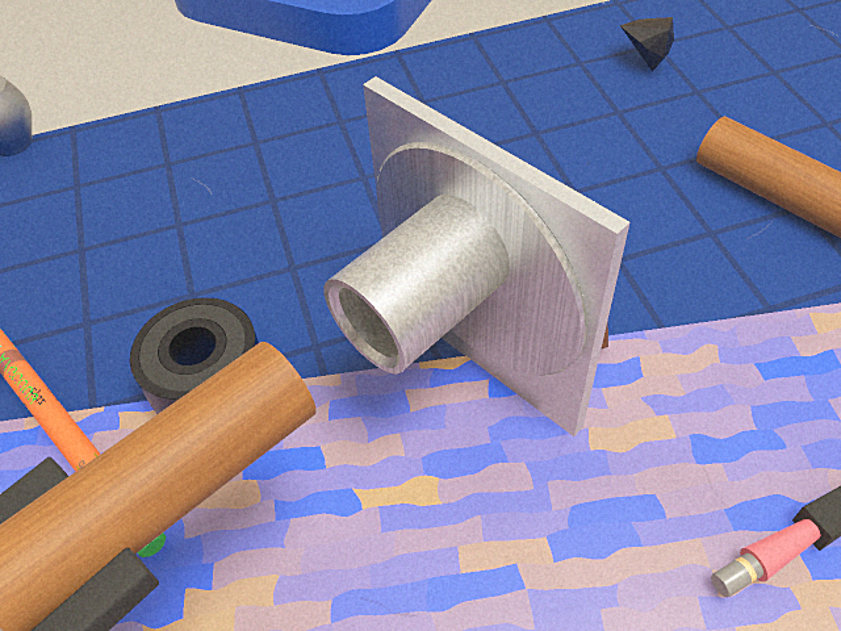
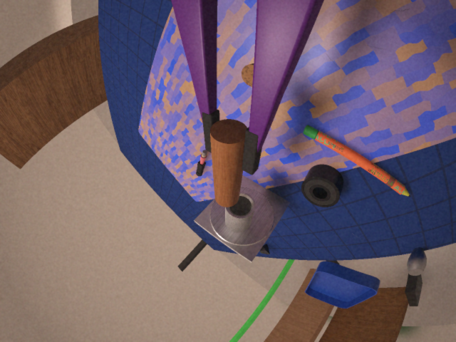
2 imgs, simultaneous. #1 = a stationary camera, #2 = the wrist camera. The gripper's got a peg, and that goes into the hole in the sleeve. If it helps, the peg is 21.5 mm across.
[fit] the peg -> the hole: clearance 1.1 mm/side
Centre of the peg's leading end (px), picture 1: (287, 378)
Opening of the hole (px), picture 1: (363, 327)
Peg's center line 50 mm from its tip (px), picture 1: (99, 517)
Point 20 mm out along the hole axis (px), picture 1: (307, 373)
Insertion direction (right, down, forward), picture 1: [0.70, -0.58, 0.41]
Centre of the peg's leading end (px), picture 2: (226, 196)
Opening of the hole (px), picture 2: (240, 204)
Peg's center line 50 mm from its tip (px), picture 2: (228, 159)
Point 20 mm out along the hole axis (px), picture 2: (242, 194)
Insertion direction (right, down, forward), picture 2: [-0.01, 0.64, 0.77]
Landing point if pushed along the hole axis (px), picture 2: (226, 211)
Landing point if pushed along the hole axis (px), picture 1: (375, 307)
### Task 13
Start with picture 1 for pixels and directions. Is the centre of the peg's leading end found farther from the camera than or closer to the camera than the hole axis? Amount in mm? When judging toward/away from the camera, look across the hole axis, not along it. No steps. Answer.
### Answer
Closer, 16.2 mm
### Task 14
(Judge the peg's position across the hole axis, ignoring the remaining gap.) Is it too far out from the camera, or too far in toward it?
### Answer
Too far in toward the camera, 16.2 mm.
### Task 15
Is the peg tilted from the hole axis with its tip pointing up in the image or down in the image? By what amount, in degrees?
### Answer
Down, 3 degrees
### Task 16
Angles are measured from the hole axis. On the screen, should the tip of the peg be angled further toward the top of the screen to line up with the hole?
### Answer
Yes
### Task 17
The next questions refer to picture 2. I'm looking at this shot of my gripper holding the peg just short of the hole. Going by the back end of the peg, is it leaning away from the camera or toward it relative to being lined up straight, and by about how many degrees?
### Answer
Toward the camera, 3°
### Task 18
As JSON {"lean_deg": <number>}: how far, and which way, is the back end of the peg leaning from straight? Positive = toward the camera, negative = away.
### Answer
{"lean_deg": 3}
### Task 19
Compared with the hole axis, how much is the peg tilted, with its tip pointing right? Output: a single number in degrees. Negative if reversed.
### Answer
-1
